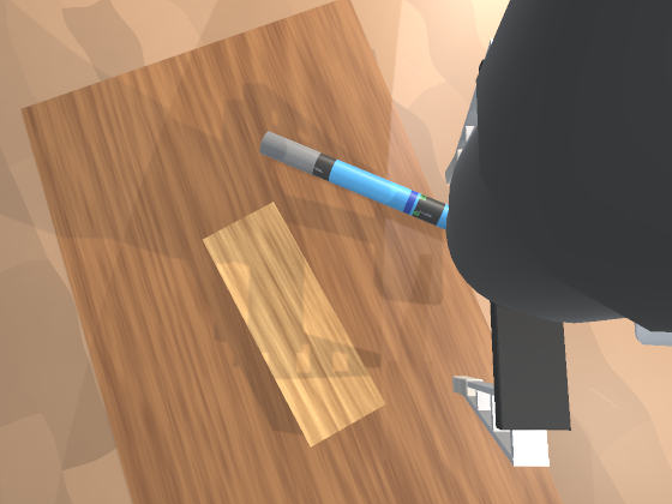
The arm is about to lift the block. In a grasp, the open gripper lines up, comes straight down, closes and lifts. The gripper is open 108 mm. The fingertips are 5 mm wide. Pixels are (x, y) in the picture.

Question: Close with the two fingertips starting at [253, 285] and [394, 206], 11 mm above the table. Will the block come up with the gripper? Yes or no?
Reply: No
